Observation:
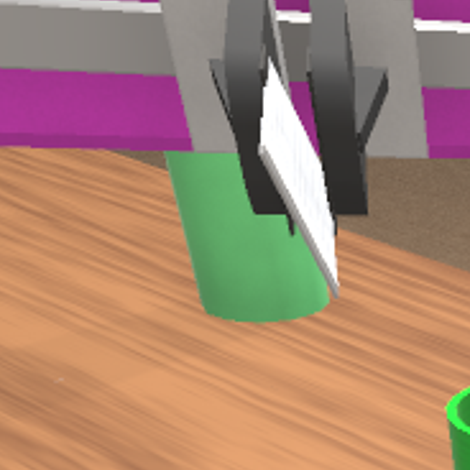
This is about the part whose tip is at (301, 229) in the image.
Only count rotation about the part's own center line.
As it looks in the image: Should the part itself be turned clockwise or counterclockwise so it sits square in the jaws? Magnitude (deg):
clockwise, 18°
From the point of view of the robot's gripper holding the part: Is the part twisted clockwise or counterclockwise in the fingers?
clockwise
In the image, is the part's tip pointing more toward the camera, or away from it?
toward
